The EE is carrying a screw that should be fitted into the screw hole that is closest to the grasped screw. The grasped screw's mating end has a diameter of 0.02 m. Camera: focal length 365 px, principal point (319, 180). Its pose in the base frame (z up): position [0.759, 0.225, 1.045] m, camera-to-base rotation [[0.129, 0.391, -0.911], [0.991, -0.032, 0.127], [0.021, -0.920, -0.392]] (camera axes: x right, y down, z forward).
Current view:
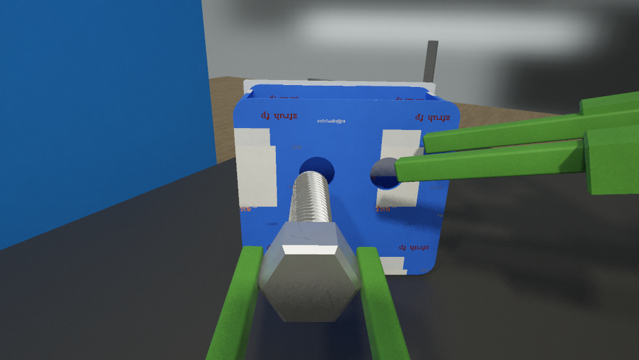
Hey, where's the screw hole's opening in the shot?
(316, 173)
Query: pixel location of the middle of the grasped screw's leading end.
(310, 186)
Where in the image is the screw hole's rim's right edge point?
(334, 172)
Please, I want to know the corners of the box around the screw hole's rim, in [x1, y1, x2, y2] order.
[299, 156, 334, 189]
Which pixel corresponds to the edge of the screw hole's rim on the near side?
(316, 156)
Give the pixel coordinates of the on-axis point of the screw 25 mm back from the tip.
(310, 205)
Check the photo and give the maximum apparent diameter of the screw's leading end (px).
32
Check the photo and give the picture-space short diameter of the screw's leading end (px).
30
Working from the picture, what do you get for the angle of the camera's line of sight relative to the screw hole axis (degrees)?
22
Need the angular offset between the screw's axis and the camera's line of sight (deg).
22
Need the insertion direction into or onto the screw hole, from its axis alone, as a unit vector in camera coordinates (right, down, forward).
[-0.04, -0.39, 0.92]
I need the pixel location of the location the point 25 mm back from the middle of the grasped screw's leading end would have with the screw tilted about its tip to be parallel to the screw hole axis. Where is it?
(311, 207)
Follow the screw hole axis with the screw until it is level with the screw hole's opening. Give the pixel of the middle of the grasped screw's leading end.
(310, 176)
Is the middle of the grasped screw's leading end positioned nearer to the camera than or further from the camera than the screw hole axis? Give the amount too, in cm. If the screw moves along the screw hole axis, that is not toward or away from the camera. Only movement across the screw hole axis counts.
0.15 cm further
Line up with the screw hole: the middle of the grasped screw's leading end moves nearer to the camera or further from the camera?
nearer
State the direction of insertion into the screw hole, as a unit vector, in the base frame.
[-1.00, 0.09, 0.00]
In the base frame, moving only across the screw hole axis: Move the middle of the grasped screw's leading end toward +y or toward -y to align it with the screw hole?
+y
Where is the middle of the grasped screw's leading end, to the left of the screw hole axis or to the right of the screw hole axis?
left
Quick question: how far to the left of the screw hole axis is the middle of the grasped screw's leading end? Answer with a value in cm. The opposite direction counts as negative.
0.40
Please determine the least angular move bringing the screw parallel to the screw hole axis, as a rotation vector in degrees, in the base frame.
[0, 2, 1]
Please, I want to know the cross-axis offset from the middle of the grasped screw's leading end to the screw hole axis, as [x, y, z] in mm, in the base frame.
[0.4, 3.9, 1.8]
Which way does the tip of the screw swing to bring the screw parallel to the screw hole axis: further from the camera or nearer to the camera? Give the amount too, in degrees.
2° nearer
